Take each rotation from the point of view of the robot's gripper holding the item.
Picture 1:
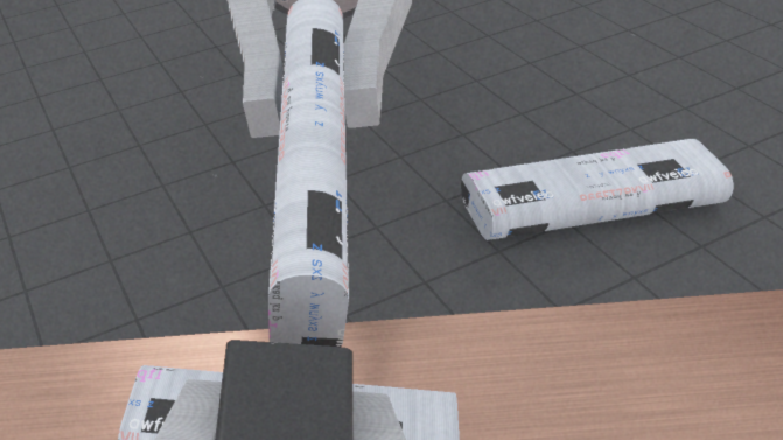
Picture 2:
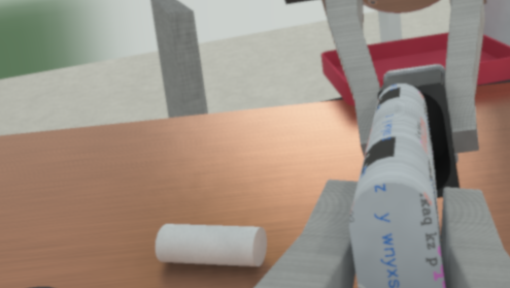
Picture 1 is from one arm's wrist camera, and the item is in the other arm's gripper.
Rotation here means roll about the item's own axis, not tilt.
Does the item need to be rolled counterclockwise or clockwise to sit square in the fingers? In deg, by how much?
11 degrees clockwise
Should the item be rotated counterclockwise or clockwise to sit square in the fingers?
clockwise
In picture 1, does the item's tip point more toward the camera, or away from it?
toward
